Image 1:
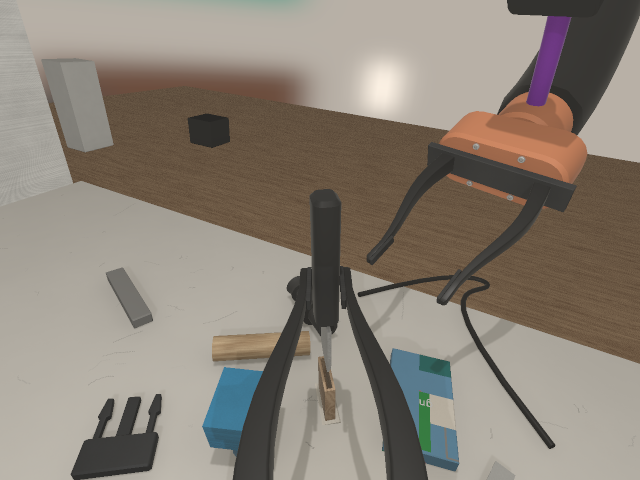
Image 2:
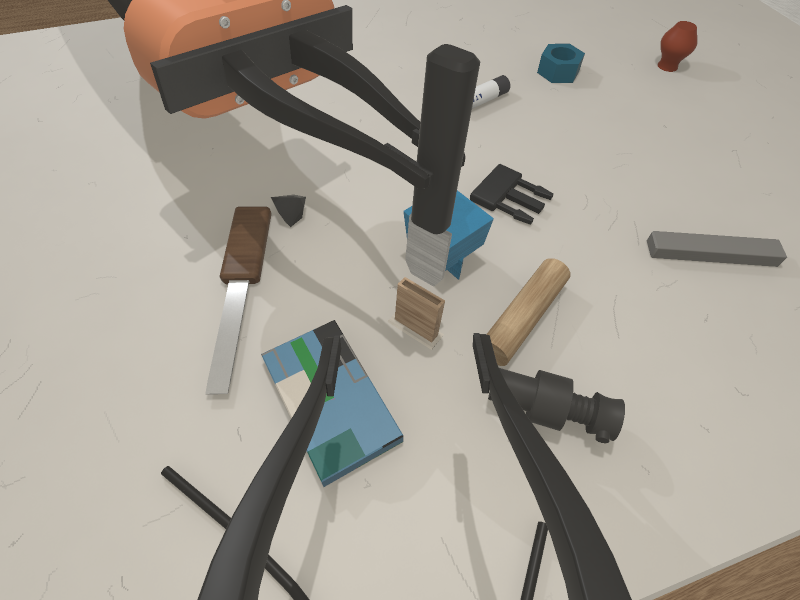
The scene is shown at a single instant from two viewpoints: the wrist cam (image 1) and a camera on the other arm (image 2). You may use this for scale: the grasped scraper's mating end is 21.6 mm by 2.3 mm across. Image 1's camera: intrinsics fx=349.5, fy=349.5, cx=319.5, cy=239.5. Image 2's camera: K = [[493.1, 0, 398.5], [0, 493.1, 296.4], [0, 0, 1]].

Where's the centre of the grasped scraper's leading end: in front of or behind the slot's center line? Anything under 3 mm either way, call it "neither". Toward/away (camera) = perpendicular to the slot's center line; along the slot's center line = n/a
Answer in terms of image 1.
neither
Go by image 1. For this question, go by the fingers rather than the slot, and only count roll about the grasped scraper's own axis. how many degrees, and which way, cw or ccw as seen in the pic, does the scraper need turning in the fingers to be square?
10° cw
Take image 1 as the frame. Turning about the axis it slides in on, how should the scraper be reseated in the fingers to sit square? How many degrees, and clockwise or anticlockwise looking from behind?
10 degrees clockwise
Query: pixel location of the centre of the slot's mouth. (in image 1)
[326, 372]
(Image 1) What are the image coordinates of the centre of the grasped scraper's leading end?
[326, 362]
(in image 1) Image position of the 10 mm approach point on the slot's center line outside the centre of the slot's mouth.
[326, 362]
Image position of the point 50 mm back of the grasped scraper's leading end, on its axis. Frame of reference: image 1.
[325, 301]
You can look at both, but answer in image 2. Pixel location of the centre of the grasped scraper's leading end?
[422, 279]
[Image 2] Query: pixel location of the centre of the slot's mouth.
[421, 292]
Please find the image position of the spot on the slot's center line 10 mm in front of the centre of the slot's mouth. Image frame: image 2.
[423, 279]
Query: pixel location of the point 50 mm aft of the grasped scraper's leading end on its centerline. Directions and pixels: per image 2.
[433, 202]
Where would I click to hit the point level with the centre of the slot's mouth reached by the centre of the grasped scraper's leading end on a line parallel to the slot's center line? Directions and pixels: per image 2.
[420, 292]
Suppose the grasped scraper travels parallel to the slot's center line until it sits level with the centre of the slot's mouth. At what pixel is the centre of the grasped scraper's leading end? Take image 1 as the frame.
[326, 372]
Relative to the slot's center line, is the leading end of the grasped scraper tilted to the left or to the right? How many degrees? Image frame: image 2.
0°
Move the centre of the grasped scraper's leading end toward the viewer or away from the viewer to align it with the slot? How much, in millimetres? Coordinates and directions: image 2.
Toward, 0.2 mm
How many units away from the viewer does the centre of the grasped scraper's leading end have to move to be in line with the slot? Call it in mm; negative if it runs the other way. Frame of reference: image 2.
-0.2
